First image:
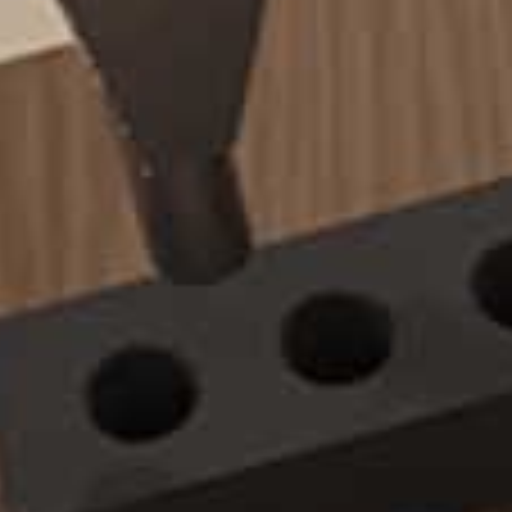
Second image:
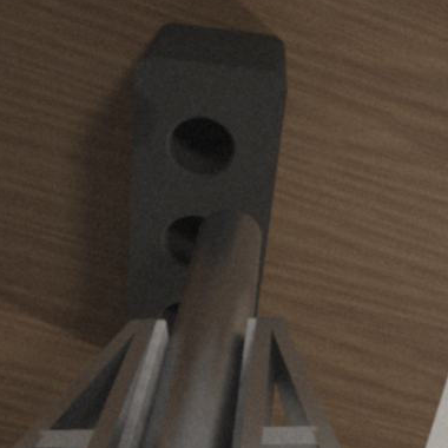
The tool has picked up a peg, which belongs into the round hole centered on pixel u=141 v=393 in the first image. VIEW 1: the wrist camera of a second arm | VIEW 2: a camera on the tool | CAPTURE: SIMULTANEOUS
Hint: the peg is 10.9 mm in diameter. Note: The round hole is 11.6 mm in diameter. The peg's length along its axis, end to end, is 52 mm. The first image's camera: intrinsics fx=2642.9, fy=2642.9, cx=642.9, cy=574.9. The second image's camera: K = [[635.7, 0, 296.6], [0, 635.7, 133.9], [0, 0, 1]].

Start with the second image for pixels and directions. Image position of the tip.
(230, 236)

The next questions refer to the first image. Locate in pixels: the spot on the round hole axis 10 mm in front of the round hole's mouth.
(122, 338)

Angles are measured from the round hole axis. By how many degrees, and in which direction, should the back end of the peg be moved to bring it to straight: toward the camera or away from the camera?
2°, away from the camera

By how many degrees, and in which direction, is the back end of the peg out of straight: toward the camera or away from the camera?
2°, toward the camera

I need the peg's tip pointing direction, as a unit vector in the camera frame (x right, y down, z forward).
[0.01, 0.46, 0.89]

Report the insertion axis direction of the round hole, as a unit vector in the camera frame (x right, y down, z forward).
[0.02, 0.49, 0.87]

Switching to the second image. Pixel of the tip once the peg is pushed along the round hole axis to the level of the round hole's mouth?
(234, 199)

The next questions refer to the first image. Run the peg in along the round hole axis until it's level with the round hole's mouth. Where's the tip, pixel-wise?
(220, 313)

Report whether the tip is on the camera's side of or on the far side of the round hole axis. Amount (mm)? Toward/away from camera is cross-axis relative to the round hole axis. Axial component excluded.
Far side, 7.0 mm

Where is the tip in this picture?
(200, 242)

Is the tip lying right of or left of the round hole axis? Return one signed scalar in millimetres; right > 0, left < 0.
10.2

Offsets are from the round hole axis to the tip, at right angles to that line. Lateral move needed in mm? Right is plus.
-10.2 mm

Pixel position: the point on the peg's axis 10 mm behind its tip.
(184, 183)

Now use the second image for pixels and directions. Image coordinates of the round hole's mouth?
(200, 147)

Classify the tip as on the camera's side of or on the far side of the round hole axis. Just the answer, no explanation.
Far side

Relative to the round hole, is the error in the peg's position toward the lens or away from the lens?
Away from the lens
